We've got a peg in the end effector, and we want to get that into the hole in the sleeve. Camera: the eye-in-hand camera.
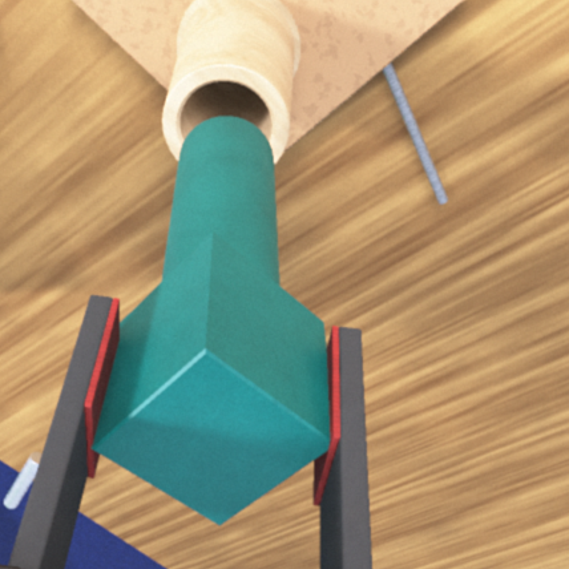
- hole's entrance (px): (225, 128)
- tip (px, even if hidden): (226, 160)
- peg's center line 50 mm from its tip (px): (222, 253)
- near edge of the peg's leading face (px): (232, 120)
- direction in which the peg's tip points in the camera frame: [0.02, -0.69, 0.72]
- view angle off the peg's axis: 25 degrees
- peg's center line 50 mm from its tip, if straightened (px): (209, 271)

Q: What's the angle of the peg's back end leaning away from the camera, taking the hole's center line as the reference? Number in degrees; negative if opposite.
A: -6

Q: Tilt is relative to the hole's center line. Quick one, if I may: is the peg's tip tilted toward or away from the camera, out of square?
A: Away

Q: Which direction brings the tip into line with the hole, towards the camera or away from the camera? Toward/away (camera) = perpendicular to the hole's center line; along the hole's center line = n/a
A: away

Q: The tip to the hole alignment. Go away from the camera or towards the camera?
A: away

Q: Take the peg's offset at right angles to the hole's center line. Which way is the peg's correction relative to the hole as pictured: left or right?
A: Left

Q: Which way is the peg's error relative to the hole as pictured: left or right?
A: Right

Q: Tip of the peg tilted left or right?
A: Left

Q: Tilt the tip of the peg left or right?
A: Right
